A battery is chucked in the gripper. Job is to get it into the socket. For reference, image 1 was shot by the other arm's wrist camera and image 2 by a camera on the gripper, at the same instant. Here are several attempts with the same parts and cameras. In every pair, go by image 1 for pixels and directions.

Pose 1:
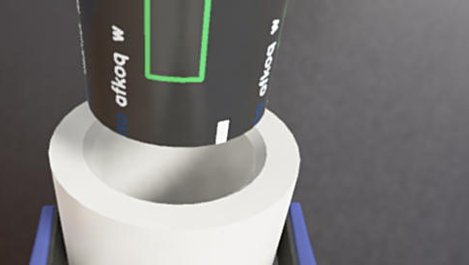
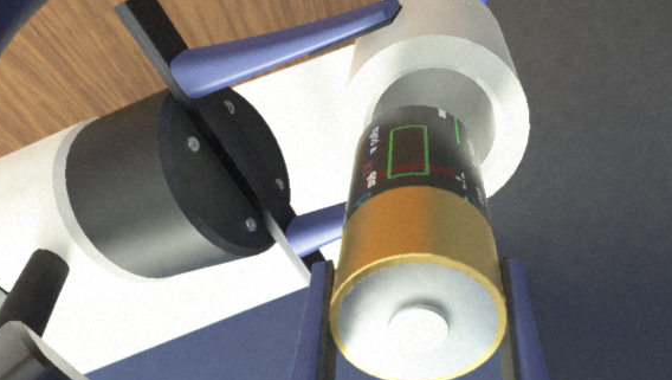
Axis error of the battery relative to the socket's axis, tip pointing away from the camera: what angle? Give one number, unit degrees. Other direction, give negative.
0

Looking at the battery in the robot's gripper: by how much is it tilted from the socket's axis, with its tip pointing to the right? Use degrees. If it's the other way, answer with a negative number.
0

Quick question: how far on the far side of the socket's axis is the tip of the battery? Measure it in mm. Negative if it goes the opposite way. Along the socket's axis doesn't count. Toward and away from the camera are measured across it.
-5.3

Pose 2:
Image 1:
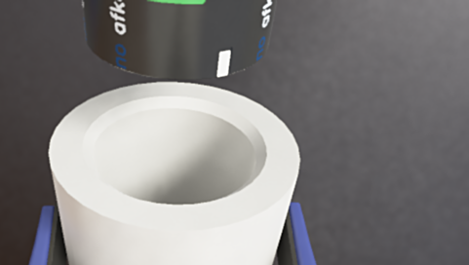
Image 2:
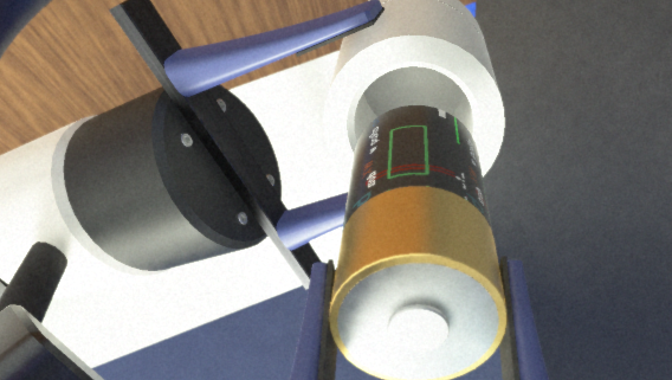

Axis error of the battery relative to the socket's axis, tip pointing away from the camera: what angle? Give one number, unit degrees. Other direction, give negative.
0

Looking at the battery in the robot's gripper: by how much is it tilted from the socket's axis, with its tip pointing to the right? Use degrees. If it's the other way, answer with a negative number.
0

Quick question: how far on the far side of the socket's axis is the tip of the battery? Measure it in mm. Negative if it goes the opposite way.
0.8
